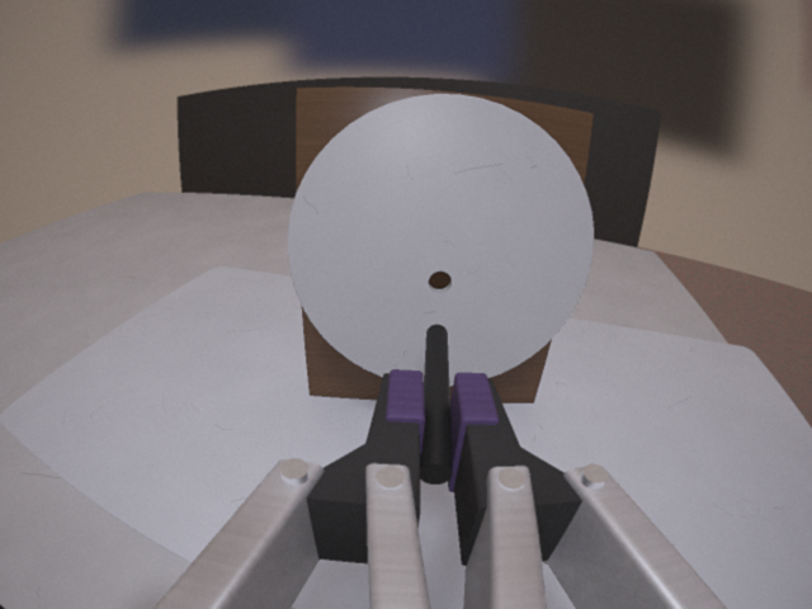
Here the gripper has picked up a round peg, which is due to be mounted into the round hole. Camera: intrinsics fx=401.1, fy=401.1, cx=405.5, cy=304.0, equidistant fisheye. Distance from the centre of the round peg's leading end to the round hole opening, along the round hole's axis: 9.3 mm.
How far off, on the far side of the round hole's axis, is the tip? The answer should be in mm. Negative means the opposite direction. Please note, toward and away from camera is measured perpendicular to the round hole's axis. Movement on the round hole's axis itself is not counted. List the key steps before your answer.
Tip at (436, 333), round hole at (440, 282)
Gap along the axis ≈ 9.3 mm
Pushed straight in, it lands at (435, 319)
Its miss has a component of 35.9 px further from the camera
Scale that way ≈ 2.76 px/mm
Offset = 35.9 / 2.76 = 13.0 mm
So: 13.0
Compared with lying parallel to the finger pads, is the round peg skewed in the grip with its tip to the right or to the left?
right
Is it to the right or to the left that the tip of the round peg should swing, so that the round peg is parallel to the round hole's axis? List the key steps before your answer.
Tip at (436, 333)
50 mm back along its center line: (435, 453)
If it were straight, that would be at (452, 453)
The difference has a component of 16.1 px to the left
At about 4.76 px/mm, that's 16.1 / 4.76 = 3.4 mm
Its tail end leans asin(3.4 / 50) = 4° that way, so its tip points to the right
So: left
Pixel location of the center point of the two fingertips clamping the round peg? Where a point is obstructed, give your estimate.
(434, 410)
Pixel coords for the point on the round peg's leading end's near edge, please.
(435, 324)
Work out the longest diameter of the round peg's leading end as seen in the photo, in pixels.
21
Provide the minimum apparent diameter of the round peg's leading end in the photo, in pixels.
18
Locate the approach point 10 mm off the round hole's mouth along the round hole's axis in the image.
(442, 295)
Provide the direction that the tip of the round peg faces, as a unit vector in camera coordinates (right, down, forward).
[0.07, -0.44, 0.89]
